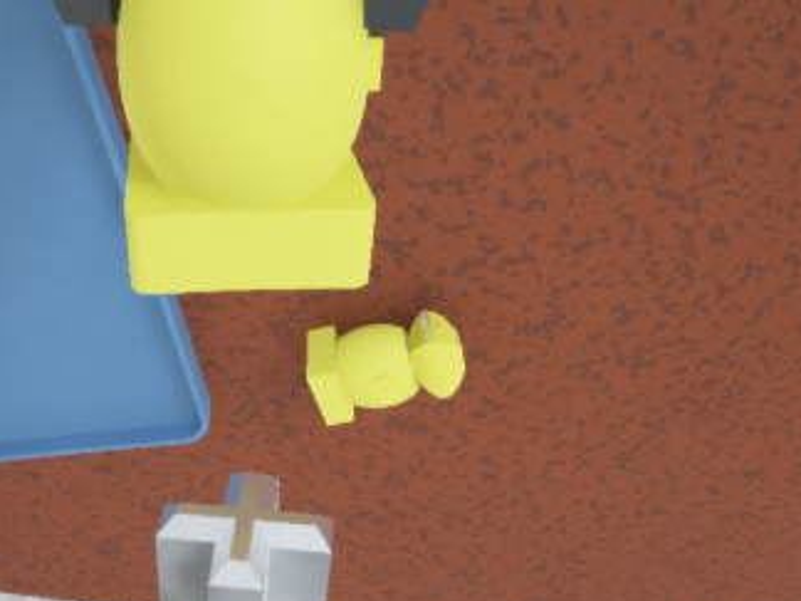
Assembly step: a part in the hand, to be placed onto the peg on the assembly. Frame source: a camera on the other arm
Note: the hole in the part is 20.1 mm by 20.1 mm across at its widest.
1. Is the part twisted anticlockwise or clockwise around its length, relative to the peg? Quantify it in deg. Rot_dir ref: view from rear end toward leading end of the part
anticlockwise, 10°
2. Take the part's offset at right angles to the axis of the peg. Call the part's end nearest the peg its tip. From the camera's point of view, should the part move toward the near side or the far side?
Toward the near side.
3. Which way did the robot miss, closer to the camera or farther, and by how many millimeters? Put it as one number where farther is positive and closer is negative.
+15.4 mm
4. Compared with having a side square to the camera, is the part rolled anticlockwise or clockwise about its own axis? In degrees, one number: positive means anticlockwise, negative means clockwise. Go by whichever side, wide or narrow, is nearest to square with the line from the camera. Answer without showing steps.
+4
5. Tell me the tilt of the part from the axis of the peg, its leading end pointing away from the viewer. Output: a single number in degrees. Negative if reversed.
+8
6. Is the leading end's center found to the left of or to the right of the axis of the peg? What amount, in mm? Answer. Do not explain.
left, 0.9 mm
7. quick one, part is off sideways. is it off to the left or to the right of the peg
to the left
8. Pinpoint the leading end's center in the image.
(243, 234)
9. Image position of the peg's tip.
(246, 514)
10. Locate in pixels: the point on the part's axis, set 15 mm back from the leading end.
(243, 109)
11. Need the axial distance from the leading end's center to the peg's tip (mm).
27.4 mm
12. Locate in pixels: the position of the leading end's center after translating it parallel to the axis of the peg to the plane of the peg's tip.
(240, 437)
